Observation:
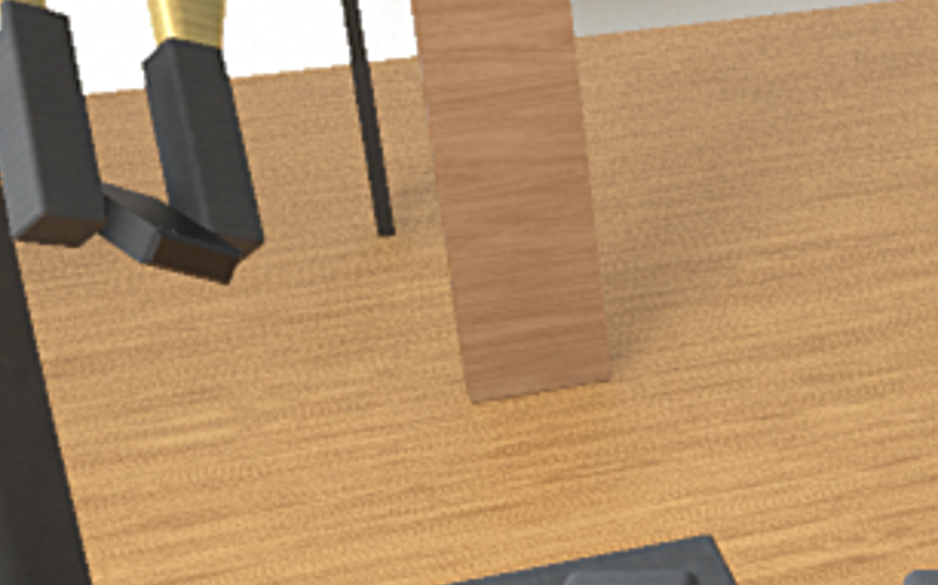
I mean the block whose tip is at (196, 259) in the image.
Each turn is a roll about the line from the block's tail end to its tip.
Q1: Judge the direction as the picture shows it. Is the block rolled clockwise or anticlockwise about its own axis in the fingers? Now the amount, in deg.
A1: 7.8° clockwise
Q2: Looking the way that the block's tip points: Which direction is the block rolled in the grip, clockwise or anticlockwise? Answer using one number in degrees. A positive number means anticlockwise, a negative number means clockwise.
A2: +7.8
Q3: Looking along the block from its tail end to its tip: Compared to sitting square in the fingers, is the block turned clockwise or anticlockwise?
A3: Anticlockwise
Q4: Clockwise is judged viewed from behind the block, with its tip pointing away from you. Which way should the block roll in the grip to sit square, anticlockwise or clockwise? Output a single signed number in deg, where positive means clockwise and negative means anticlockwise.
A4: +7.8
